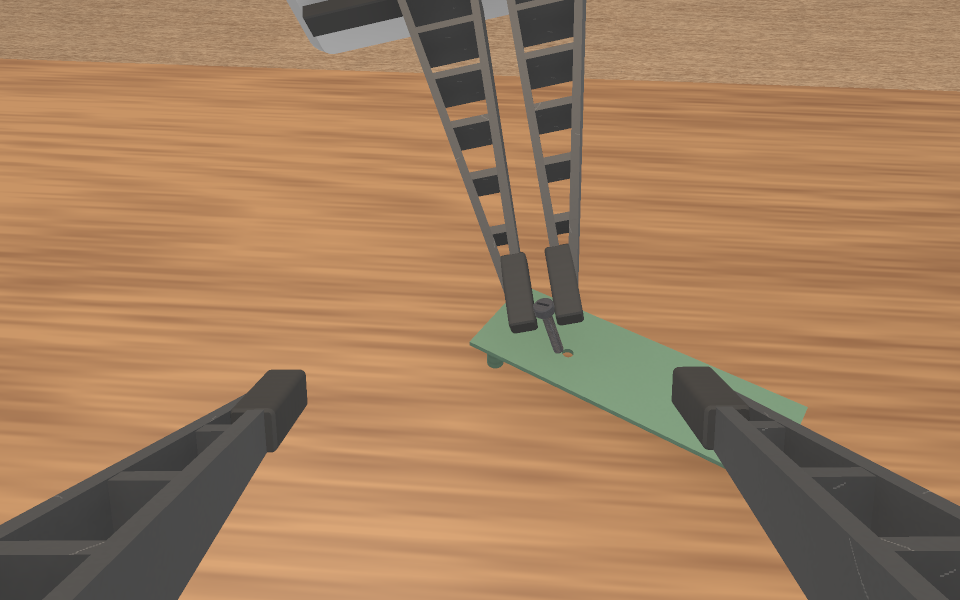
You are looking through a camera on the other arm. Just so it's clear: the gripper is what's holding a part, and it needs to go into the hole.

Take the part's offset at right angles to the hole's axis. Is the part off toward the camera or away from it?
toward
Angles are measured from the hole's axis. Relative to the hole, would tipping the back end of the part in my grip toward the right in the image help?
Yes
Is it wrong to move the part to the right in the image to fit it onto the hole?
No
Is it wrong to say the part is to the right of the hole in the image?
Yes
